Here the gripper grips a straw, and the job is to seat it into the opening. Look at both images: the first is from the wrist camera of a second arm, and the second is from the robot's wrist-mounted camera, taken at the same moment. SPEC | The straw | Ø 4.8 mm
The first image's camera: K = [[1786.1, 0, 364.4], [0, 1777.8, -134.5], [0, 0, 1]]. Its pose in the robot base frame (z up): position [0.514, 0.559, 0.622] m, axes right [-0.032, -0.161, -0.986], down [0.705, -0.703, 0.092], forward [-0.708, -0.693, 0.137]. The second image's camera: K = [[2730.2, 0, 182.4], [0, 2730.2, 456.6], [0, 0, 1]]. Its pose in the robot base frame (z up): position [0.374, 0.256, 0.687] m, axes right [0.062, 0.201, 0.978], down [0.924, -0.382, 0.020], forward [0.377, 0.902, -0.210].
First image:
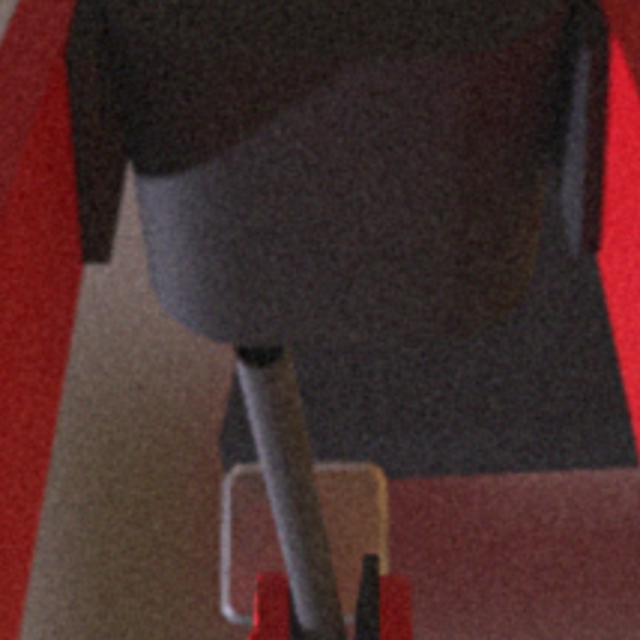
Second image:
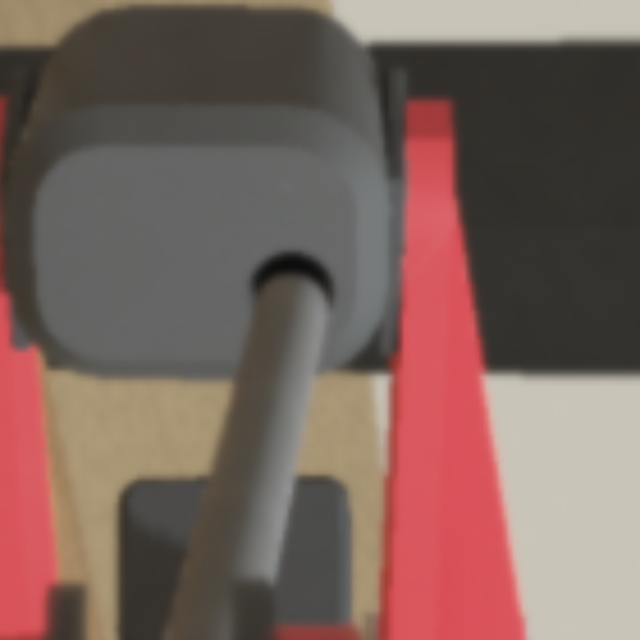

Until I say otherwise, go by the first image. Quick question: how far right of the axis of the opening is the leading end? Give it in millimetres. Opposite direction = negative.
0.6
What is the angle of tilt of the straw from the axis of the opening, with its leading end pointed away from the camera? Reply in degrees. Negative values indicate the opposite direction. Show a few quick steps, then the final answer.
Leading end at (260, 345)
50 mm back along its center line: (314, 588)
If it were straight, that would be at (280, 587)
The difference has a component of 4.8 px towards the camera
At about 9.27 px/mm, that's 4.8 / 9.27 = 0.5 mm
Its tail end leans asin(0.5 / 50) = 1° that way, so its leading end points away from the camera
Answer: 1
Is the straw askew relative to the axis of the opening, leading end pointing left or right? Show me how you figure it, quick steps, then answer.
Leading end at (260, 345)
50 mm back along its center line: (314, 588)
If it were straight, that would be at (280, 587)
The difference has a component of 34.4 px right
At about 9.43 px/mm, that's 34.4 / 9.43 = 3.6 mm
Its tail end leans asin(3.6 / 50) = 4° that way, so its leading end points left
Answer: left
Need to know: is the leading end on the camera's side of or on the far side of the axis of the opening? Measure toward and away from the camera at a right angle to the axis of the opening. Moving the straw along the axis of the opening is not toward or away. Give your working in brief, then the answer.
Leading end at (260, 345), opening at (246, 268)
Gap along the axis ≈ 22.6 mm
Pushed straight in, it lands at (248, 195)
Its miss has a component of 72.4 px away from the camera
Scale that way ≈ 11.05 px/mm
Offset = 72.4 / 11.05 = 6.6 mm
Answer: far side
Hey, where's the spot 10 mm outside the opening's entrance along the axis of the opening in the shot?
(252, 337)
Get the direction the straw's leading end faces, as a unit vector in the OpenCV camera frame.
[-0.07, -0.71, -0.70]
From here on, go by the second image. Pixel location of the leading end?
(291, 309)
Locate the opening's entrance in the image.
(291, 293)
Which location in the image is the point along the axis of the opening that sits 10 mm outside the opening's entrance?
(290, 338)
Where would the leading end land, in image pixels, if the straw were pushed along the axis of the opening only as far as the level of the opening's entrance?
(292, 208)
